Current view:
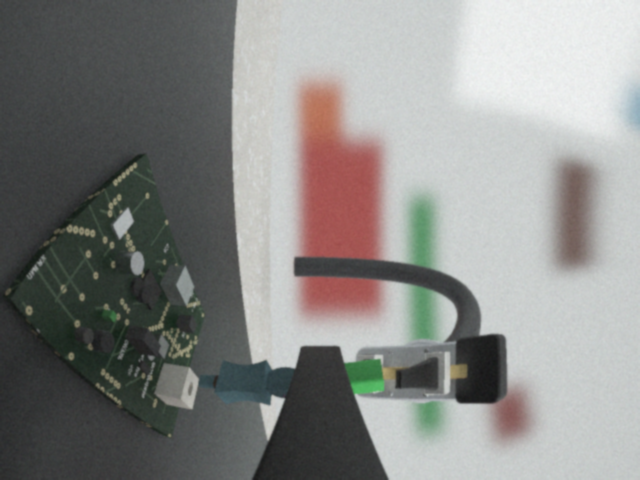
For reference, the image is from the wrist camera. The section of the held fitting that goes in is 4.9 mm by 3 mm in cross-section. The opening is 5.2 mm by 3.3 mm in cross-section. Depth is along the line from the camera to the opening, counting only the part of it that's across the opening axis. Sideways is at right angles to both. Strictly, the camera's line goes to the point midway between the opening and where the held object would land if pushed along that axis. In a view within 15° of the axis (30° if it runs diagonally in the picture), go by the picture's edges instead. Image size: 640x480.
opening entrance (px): x=190, y=388
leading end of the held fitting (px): x=200, y=381
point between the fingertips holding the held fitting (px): x=320, y=367
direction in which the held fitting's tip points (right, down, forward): [-0.99, 0.13, 0.10]
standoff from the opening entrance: 3 mm
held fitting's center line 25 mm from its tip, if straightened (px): x=272, y=388
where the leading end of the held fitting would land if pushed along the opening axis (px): x=192, y=379
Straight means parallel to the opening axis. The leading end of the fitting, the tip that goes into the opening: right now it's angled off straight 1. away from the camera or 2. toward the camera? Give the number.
1
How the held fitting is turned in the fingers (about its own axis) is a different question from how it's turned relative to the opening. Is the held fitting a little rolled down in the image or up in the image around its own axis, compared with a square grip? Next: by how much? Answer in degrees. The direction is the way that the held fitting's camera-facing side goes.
Can't tell exactly from this view: somewhere between 6 degrees up and 28 degrees down. A closer look or another angle would help.
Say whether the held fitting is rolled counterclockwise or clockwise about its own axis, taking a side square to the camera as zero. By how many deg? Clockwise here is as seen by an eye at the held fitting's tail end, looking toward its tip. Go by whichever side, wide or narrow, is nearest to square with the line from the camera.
Can't tell exactly from this view: probably between 37 degrees clockwise and 3 degrees clockwise. I'd look again from closer, or from another side.
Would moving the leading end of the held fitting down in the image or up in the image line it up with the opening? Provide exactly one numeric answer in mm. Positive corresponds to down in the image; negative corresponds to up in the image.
3
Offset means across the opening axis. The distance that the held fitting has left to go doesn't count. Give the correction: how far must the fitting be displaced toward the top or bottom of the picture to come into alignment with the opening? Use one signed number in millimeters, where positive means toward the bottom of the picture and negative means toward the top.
+3 mm
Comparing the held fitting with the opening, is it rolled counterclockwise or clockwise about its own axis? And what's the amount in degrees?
Unclear from this view: probably between 26 degrees clockwise and 8 degrees counterclockwise. I'd look again from closer, or from another side.
